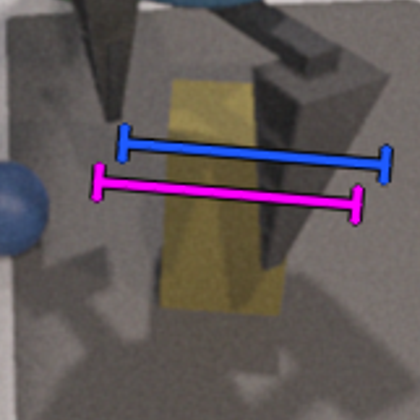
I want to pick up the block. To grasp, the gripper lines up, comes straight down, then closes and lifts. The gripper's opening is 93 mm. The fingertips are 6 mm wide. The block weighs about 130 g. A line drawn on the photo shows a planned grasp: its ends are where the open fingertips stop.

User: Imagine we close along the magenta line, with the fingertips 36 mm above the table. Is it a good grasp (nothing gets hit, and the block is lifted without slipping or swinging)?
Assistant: Yes.
